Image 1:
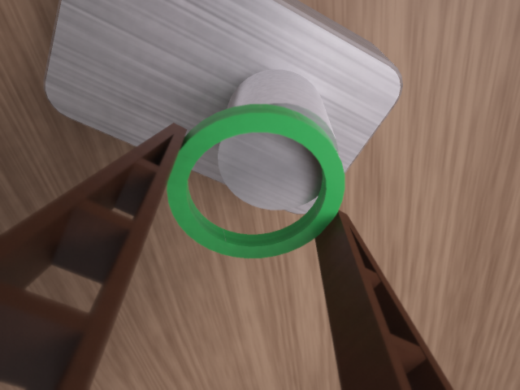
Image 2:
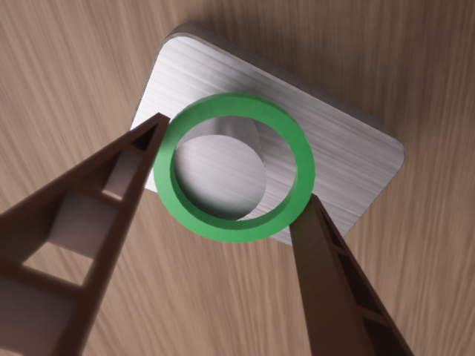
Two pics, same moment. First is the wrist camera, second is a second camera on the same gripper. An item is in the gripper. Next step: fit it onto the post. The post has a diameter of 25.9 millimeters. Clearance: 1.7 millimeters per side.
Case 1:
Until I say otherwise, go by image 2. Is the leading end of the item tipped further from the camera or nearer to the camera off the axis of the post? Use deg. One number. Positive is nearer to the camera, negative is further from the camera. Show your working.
Leading end at (234, 169)
10 mm back along its center line: (231, 189)
If it were straight, that would be at (235, 191)
The difference has a component of 1.8 px nearer to the camera
At about 3.94 px/mm, that's 1.8 / 3.94 = 0.5 mm
Its tail end leans asin(0.5 / 10) = 3° that way, so its leading end points further from the camera
Final answer: -3
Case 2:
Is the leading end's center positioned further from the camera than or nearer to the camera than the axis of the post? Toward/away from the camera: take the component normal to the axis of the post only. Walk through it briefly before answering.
Image 2: leading end at (234, 169), post at (215, 182)
Image 1: leading end at (255, 184), post at (277, 161)
Let g be the gap along the axis, d the offset away from image 2's camera, and s the offset to the right in image 2
s ≈ 4.6 mm
In image 2 it looks -3.4 mm out along the axis: 0.51 g + 0.86 d - 0.04 s = -3.4
In image 1 it looks 4.7 mm out along the axis: 0.48 g - 0.87 d - 0.09 s = 4.7
Solving: g = 1.9 mm, d = -4.8 mm
Final answer: nearer
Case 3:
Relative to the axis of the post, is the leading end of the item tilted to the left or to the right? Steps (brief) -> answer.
Leading end at (234, 169)
10 mm back along its center line: (231, 189)
If it were straight, that would be at (235, 191)
The difference has a component of 3.7 px to the left
At about 4.64 px/mm, that's 3.7 / 4.64 = 0.8 mm
Its tail end leans asin(0.8 / 10) = 5° that way, so its leading end points to the right
Final answer: right
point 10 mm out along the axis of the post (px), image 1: (279, 185)
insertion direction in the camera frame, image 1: [0.02, -0.56, 0.83]
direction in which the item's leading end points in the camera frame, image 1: [-0.06, -0.60, 0.80]
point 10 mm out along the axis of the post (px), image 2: (214, 205)
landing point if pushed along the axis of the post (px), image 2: (234, 165)
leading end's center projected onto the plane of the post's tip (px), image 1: (255, 179)
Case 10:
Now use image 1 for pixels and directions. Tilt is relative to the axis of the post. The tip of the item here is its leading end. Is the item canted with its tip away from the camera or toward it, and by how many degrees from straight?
Tip toward the camera, 3°
